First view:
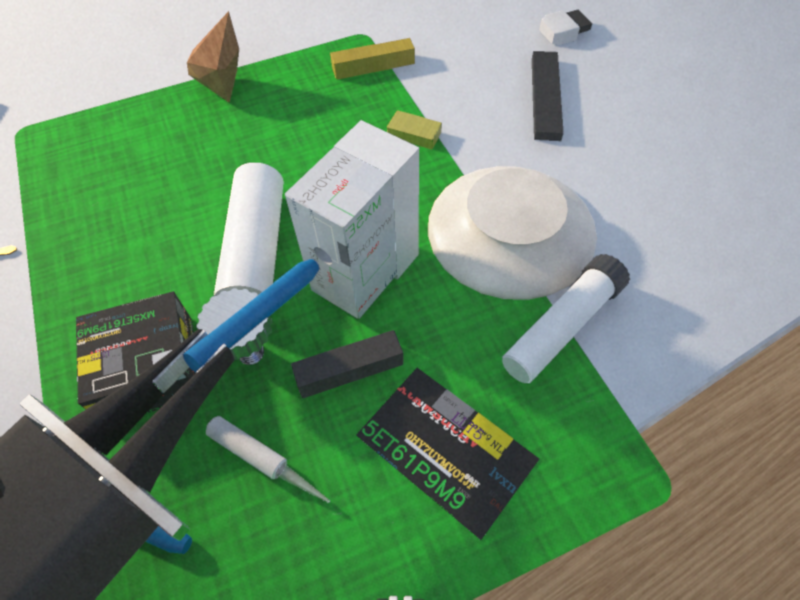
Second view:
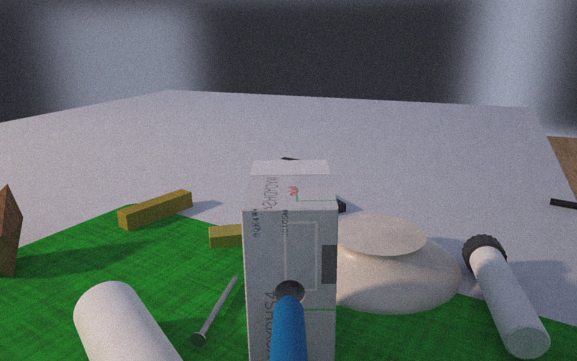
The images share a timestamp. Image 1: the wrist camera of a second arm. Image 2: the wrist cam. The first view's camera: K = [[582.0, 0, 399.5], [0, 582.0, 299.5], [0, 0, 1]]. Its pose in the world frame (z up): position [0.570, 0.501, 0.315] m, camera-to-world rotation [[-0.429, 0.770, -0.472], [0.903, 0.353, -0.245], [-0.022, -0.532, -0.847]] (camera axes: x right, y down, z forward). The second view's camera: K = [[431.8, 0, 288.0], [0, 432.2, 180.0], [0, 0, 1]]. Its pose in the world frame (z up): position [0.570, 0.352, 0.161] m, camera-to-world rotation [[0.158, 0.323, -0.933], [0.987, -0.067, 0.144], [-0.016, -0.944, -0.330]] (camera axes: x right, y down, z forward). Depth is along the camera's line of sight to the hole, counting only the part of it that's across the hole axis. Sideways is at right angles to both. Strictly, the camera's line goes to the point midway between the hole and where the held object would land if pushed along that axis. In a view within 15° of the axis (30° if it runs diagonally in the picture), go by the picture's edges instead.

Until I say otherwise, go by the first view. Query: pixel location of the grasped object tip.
(313, 265)

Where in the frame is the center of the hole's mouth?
(323, 255)

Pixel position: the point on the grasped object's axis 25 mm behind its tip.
(282, 290)

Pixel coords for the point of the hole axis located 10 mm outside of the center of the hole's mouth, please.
(311, 268)

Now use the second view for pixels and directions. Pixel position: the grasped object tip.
(288, 305)

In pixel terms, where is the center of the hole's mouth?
(289, 293)

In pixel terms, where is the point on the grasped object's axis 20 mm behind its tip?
(288, 326)

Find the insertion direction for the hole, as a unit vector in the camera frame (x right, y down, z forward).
[0.01, -0.33, 0.94]

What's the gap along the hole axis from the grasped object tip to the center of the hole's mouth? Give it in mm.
8 mm

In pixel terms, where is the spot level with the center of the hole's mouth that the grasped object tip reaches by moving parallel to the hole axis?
(288, 294)

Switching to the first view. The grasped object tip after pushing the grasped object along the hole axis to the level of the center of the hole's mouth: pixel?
(322, 255)

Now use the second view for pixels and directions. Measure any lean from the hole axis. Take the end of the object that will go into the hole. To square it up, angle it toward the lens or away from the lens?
Toward the lens

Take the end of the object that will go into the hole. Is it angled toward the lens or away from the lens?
Away from the lens

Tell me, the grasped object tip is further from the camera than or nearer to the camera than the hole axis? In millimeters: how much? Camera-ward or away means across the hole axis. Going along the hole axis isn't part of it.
1 mm further

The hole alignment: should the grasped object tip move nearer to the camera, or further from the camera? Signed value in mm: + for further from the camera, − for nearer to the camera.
-1

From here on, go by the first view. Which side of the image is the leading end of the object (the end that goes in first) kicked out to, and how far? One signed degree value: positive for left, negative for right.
-6.4°

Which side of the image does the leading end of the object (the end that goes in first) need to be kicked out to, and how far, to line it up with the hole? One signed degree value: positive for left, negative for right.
6.4°
